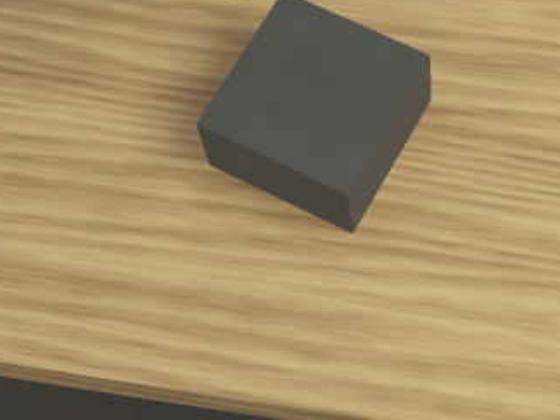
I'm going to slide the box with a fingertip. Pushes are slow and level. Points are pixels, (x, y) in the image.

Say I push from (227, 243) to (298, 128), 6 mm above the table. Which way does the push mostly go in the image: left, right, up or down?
up

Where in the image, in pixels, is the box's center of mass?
(317, 111)

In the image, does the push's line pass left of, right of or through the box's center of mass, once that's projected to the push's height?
Left of it

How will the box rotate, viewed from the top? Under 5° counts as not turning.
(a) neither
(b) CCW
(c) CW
c
